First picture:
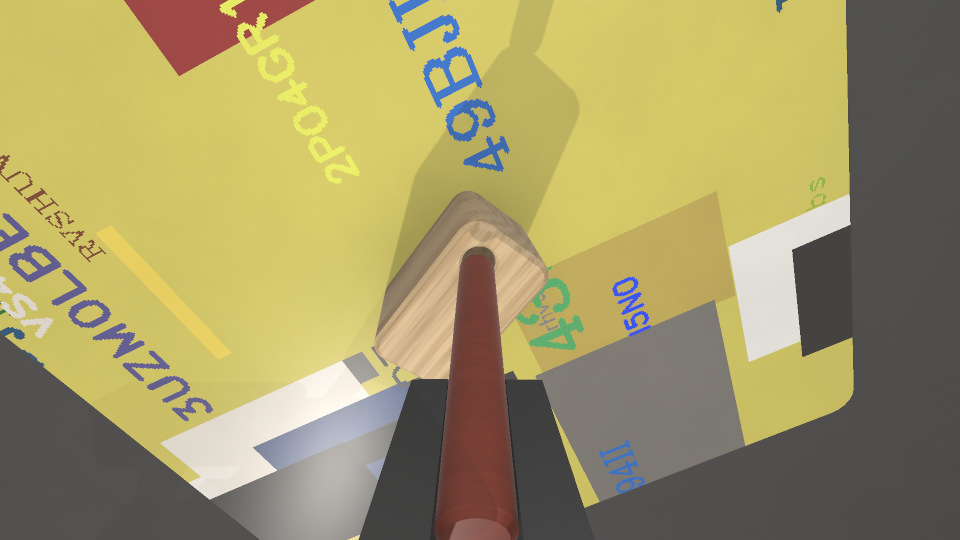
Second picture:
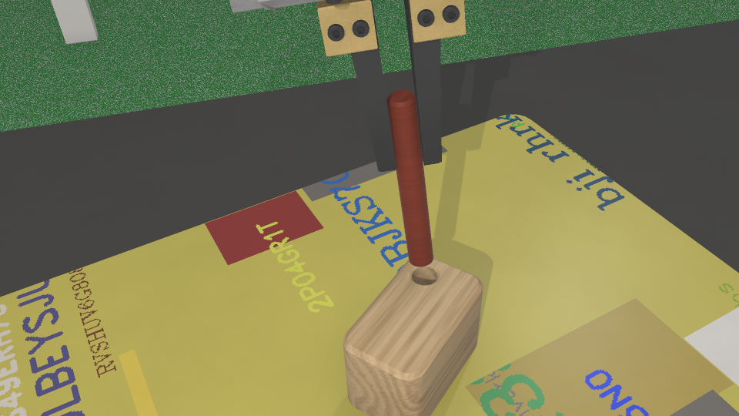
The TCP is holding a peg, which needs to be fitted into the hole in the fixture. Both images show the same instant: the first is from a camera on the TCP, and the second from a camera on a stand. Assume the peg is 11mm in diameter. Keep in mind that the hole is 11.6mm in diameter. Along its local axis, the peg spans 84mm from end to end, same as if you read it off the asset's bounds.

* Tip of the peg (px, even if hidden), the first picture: x=476, y=268
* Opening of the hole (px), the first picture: x=478, y=263
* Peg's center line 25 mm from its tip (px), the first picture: x=476, y=308
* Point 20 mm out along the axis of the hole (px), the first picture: x=486, y=291
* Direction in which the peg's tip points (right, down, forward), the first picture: [0.00, -0.41, 0.91]
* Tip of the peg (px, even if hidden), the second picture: x=421, y=259
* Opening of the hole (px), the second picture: x=424, y=274
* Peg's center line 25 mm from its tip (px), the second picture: x=416, y=217
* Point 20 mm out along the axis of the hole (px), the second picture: x=425, y=242
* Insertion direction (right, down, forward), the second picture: [0.03, 0.76, 0.65]
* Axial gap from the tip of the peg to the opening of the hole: 8 mm
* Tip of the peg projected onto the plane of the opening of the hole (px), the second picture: x=421, y=272
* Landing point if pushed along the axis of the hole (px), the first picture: x=474, y=259
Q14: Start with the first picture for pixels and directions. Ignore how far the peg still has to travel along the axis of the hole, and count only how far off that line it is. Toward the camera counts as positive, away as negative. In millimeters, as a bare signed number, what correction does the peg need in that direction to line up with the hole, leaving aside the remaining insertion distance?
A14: -2
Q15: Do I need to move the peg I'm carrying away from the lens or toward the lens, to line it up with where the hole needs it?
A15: I need to move it away from the lens.
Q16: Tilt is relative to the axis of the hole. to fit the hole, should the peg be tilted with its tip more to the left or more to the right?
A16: left
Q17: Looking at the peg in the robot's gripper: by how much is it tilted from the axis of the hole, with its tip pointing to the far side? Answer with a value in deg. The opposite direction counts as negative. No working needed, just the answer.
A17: +2.4
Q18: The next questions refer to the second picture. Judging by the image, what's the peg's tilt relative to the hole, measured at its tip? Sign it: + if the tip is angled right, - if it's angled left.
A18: 6.0°
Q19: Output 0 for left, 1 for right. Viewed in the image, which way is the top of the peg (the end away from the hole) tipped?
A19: 0
